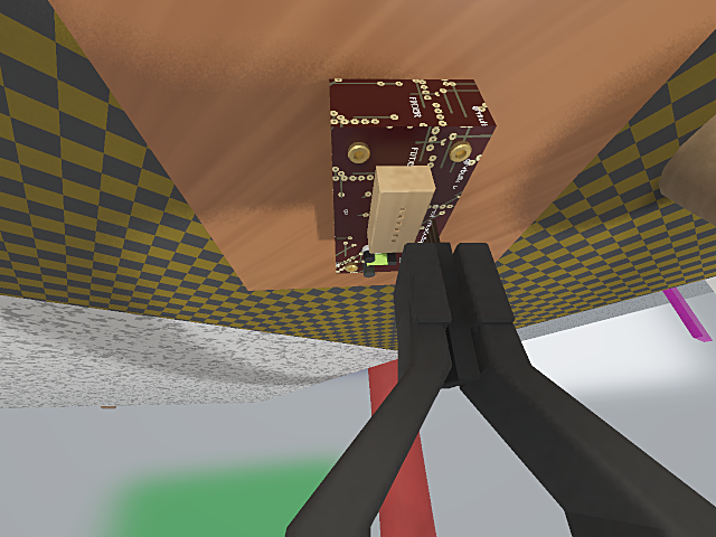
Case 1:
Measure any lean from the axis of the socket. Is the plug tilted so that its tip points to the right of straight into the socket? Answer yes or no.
yes

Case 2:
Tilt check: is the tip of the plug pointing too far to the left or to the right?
right

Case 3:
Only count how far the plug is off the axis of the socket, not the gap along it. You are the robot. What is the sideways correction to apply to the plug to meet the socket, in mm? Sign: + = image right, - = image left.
-6.0 mm
